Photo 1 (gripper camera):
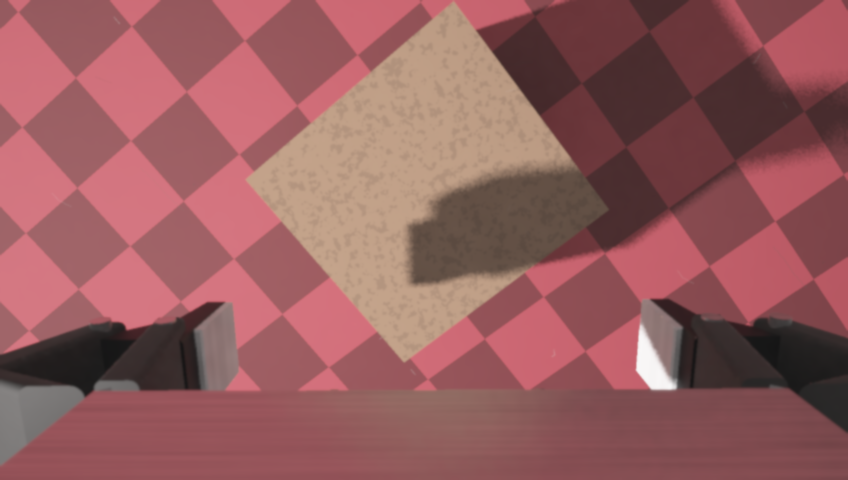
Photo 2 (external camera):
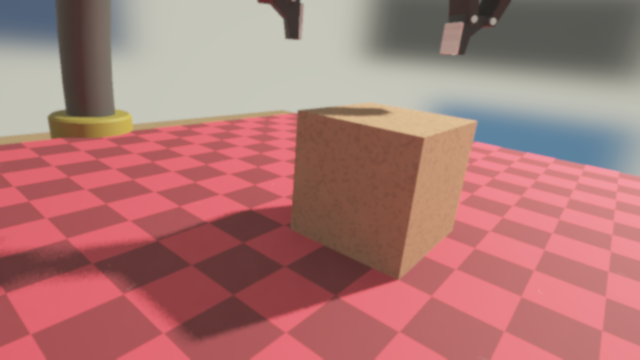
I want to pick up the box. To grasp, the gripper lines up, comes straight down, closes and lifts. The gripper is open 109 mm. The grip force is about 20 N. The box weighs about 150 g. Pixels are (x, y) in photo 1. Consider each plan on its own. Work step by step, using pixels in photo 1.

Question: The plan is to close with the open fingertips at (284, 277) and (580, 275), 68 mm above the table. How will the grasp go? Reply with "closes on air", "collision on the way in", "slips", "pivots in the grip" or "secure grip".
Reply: Way in: clear.
The fingers overlap it by 14 mm from their tips.
They meet a corner or a slope.
That's too steep for friction to hold.
Answer: slips

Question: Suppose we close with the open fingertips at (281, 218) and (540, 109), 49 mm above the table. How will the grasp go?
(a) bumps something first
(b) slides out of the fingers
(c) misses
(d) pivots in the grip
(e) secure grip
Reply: Way in: clear.
The fingers overlap it by 33 mm from their tips.
Width at the pads: 96 mm
Once gripped, the pads press on it about 15° from head-on.
Weight: about 150 g
Center of mass: (428, 180), 10 mm horizontally from the middle of where it's gripped
The pads can hold that.
Answer: e

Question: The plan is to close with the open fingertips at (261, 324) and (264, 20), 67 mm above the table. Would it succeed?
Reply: Way in: clear.
The fingers overlap it by 15 mm from their tips.
They meet a corner or a slope.
That's too steep for friction to hold.
Answer: No.

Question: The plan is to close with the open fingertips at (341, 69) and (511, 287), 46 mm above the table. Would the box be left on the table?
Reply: Way in: clear.
The fingers overlap it by 36 mm from their tips.
Width at the pads: 82 mm
Once gripped, the pads press on it head-on.
Weight: about 150 g
Center of mass: (428, 180), 3 mm horizontally from the middle of where it's gripped
The pads can hold that.
Answer: No

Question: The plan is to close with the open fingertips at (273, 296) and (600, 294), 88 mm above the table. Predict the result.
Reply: Way in: clear.
Between the pads: nothing. They close 6 mm short of it.
Answer: The fingers miss it, and close on air.

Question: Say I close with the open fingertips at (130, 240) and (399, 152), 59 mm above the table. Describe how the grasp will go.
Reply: Way in: a finger hits the box at (406, 184).
Answer: A finger hits the box on the way in.
